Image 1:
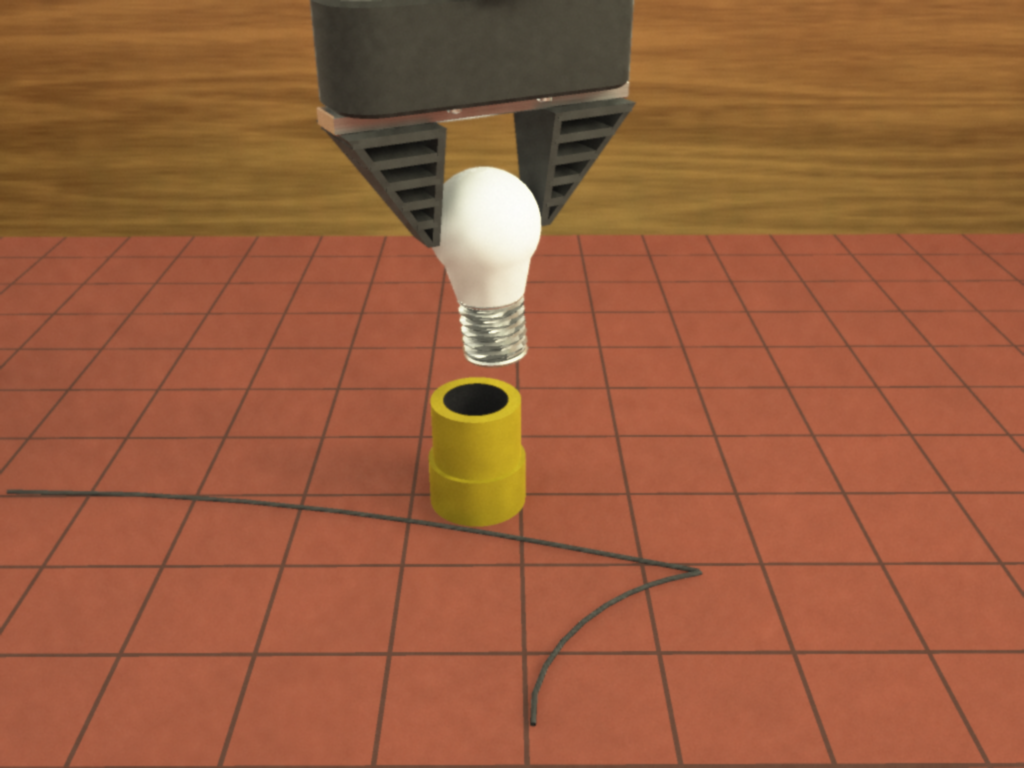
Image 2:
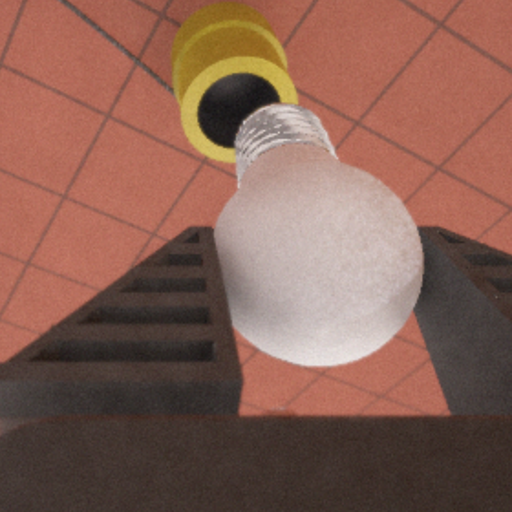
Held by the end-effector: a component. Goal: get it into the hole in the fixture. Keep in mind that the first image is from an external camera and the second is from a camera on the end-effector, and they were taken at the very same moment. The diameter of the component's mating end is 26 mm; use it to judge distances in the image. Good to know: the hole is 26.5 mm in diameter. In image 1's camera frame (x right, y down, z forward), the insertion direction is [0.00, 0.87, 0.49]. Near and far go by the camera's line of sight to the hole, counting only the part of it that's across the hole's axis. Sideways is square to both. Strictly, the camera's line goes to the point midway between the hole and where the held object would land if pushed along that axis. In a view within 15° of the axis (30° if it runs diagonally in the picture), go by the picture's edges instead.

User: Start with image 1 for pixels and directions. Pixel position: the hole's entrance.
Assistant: [475, 399]
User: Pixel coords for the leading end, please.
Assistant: [495, 353]
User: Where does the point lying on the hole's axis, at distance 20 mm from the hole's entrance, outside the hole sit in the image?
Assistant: [474, 354]
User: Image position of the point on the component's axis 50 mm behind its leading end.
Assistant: [484, 233]
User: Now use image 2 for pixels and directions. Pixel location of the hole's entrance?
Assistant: [239, 112]
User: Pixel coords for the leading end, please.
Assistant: [278, 142]
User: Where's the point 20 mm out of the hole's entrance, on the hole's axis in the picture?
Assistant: [247, 144]
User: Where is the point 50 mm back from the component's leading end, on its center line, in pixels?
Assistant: [308, 251]
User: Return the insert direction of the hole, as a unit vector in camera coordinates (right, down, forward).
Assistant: [0.00, -0.59, 0.80]
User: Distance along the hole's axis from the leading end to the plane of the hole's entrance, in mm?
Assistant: 18 mm
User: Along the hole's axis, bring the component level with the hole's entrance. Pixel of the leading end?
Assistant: [268, 113]
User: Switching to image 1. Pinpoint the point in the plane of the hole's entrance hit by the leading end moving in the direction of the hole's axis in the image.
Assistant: [496, 394]
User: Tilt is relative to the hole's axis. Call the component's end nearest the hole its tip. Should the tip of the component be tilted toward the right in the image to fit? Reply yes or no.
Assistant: no
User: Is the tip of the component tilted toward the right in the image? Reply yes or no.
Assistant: yes
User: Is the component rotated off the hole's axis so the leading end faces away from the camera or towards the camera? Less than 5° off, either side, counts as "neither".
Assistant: neither
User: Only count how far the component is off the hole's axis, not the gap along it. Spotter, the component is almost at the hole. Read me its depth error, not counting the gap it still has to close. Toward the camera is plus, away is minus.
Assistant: -4 mm
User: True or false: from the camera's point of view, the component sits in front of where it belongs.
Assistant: False
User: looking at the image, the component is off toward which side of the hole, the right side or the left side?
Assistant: the right side
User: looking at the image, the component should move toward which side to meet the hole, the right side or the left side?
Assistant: the left side
